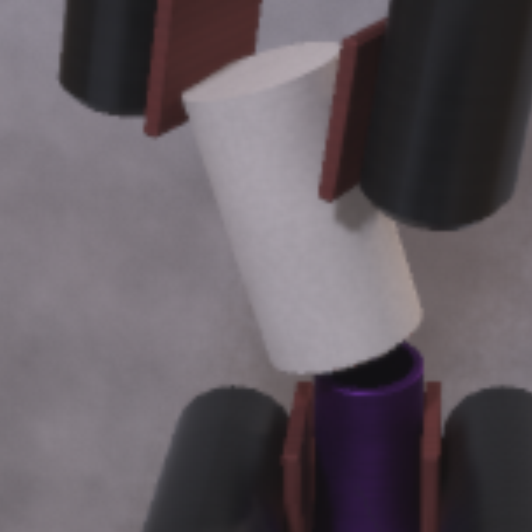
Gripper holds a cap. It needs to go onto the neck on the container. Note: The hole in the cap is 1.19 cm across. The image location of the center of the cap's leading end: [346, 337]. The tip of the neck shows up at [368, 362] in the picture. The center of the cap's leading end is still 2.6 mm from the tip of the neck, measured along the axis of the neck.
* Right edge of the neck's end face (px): [424, 361]
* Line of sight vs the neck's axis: 57 degrees
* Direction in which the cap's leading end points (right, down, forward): [0.27, 0.92, 0.28]
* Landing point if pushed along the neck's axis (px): [346, 358]
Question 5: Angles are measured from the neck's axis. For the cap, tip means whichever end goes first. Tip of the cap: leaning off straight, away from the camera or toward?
Toward
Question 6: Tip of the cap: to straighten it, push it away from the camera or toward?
Away
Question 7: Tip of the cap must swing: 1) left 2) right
1
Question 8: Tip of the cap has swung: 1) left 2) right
2
